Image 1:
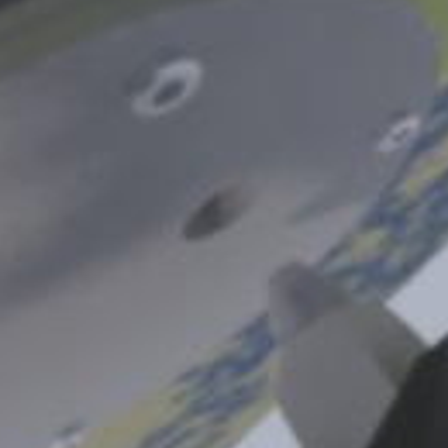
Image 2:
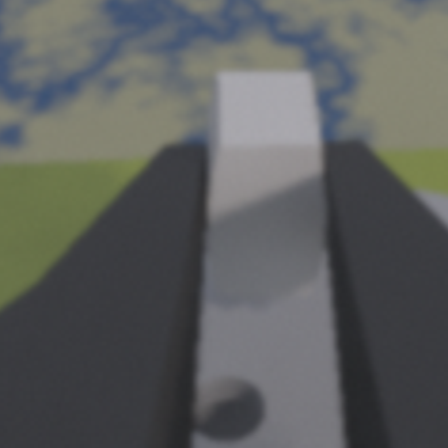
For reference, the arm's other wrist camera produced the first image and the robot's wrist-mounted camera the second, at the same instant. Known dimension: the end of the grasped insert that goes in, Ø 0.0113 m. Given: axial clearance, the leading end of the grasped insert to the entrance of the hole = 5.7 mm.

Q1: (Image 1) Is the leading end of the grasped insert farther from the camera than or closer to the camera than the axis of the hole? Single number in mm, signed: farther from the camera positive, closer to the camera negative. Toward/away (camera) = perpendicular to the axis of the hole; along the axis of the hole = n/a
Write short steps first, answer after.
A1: Image 1: tip at [282, 271], hole at [223, 210]
Image 2: tip at [261, 300], hole at [226, 409]
Let g be the gap along the axis, d the offset away from image 1's camera, and s the offset to the right in image 1
s ≈ 1.5 mm
In image 1 it looks 10.9 mm out along the axis: 0.94 g + 0.33 d = 10.9
In image 2 it looks 15.9 mm out along the axis: 0.55 g + 0.74 d + 0.39 s = 15.9
Solving: g = 5.9 mm, d = 16.3 mm
So: 16.3

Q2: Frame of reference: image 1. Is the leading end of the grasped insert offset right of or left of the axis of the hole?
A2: Right

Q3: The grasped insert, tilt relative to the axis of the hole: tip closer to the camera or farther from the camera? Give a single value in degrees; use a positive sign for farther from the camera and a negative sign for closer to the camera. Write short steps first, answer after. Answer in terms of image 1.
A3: If it were straight, the grasped insert would be seen about 75° from end-on
It's seen about 76° from end-on
Its tail end leans 76 - 75 = 1° farther from the camera, so its tip points closer to the camera
So: -1
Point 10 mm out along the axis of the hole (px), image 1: [271, 278]
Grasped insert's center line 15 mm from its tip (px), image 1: [347, 365]
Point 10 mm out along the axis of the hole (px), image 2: [223, 369]
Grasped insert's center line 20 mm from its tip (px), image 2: [264, 207]
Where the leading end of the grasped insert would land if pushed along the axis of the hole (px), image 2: [262, 323]
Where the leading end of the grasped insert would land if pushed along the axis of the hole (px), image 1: [257, 237]

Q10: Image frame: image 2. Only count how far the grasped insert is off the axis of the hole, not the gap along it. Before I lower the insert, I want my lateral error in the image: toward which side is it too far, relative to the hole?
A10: The right.
